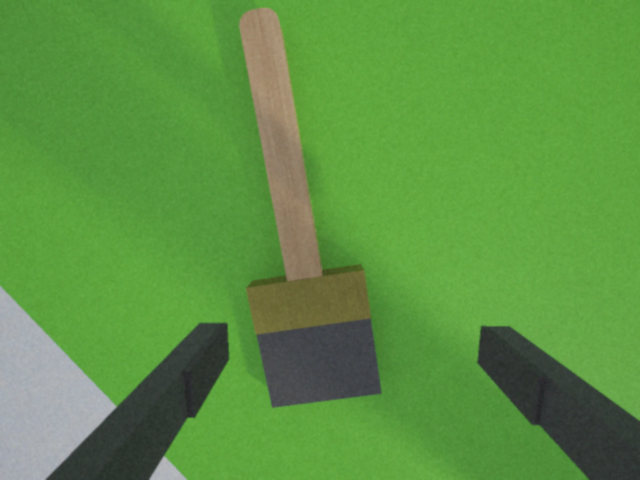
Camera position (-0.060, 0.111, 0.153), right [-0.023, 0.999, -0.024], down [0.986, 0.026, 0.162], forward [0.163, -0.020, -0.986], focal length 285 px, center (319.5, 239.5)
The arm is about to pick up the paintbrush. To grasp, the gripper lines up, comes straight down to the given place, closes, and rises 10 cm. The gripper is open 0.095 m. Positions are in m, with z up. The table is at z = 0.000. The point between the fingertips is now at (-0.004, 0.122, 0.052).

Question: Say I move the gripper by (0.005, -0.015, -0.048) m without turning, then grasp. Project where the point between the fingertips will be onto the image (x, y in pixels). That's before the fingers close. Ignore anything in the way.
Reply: (317, 306)

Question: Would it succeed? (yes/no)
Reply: yes
